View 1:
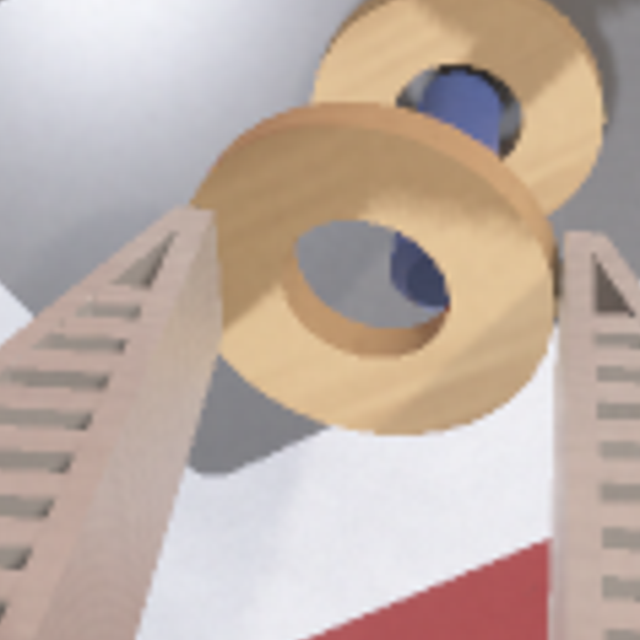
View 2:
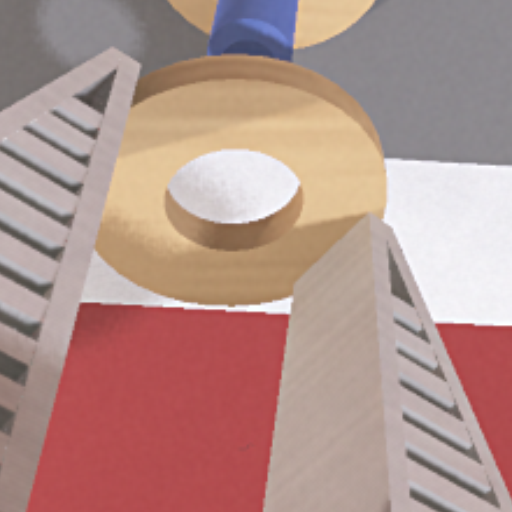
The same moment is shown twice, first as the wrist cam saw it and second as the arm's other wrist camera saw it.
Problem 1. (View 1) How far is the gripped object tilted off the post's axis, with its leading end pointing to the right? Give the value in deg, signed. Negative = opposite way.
8
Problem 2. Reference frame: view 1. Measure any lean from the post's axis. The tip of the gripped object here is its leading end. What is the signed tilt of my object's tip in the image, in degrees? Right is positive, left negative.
8°
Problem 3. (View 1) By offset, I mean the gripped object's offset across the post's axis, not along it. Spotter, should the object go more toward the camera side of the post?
No
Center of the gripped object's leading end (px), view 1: (377, 262)
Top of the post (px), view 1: (437, 282)
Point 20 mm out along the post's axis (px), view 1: (420, 407)
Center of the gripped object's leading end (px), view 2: (233, 174)
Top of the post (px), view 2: (248, 64)
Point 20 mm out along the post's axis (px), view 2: (232, 159)
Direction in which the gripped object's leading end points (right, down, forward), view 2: [-0.10, -0.63, 0.77]
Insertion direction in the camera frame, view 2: [0.00, -0.56, 0.83]
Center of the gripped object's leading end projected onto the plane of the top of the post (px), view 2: (240, 132)
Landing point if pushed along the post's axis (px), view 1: (387, 211)
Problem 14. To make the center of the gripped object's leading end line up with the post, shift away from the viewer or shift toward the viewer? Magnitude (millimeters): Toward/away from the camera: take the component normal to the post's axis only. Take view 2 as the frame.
10.4 mm toward
